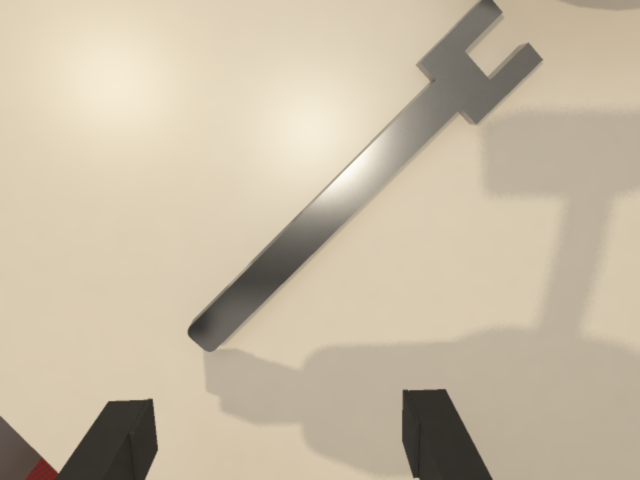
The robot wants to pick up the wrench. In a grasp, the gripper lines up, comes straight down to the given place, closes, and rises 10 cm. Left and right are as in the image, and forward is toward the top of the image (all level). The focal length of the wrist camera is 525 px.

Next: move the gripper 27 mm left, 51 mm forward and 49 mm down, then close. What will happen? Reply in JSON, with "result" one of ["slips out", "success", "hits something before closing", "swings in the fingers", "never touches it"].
{"result": "hits something before closing"}

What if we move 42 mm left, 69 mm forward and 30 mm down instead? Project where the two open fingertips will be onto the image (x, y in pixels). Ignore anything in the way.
(35, 186) and (266, 180)

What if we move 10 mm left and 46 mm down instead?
(162, 357) and (354, 350)
